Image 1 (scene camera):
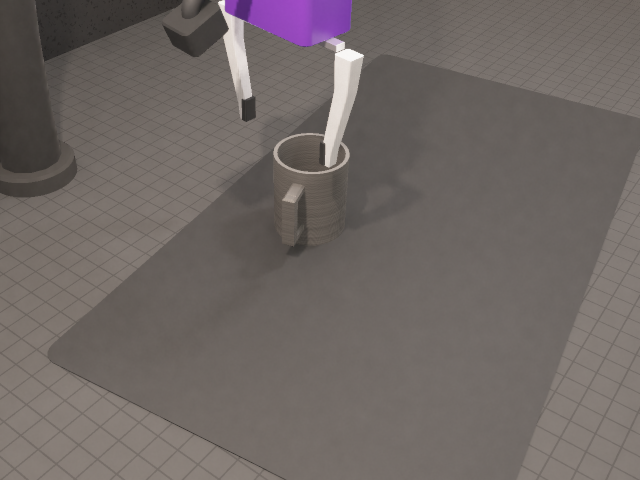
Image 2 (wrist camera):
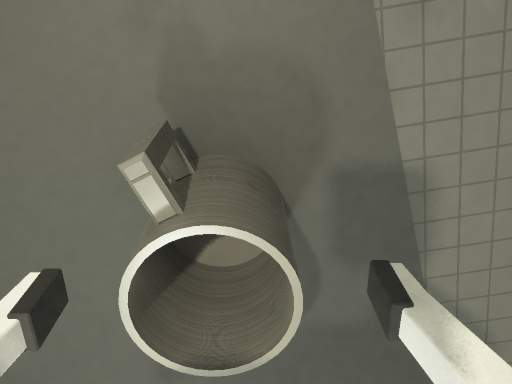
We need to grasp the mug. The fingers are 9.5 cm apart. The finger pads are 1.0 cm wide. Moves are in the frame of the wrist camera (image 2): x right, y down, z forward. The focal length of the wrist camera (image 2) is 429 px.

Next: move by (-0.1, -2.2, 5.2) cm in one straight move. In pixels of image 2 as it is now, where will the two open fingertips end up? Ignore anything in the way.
(115, 209) and (333, 203)

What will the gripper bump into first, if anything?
Nothing

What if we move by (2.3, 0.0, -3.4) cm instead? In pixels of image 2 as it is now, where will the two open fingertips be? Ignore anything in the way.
(98, 316) and (500, 305)

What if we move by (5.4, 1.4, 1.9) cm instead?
(240, 311) and (503, 303)

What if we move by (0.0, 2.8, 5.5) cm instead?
(121, 321) and (335, 315)

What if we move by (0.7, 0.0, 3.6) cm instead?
(122, 265) and (360, 259)
